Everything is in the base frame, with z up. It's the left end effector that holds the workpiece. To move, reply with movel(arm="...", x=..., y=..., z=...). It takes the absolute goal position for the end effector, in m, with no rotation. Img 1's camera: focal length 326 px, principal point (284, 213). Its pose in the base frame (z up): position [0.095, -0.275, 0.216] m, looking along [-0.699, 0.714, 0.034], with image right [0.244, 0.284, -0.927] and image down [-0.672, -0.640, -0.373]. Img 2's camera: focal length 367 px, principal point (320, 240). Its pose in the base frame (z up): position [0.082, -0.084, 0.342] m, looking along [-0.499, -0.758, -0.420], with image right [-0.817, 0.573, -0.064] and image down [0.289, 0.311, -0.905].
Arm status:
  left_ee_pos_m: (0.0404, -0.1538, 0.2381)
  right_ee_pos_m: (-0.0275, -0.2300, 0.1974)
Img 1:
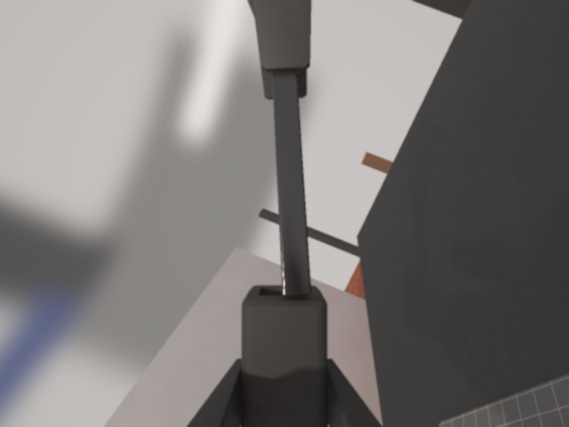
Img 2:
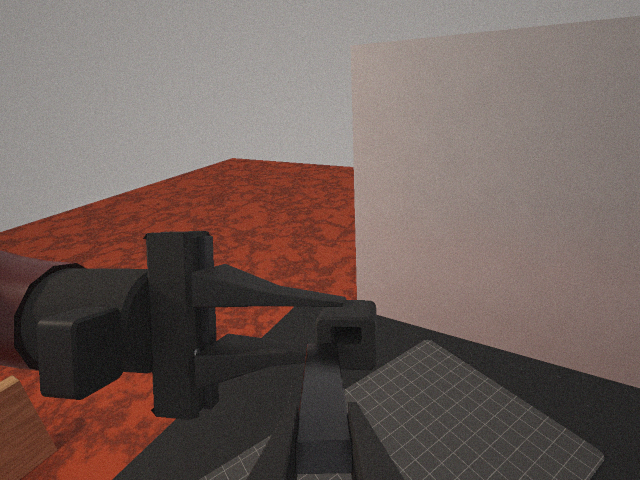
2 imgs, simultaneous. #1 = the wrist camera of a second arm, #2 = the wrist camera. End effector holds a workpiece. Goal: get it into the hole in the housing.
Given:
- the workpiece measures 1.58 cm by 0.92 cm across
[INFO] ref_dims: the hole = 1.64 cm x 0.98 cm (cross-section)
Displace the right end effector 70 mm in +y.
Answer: movel(arm="right", x=-0.0275, y=-0.1600, z=0.1974)

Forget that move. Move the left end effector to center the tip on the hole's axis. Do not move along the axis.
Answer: movel(arm="left", x=0.0290, y=-0.1474, z=0.2461)
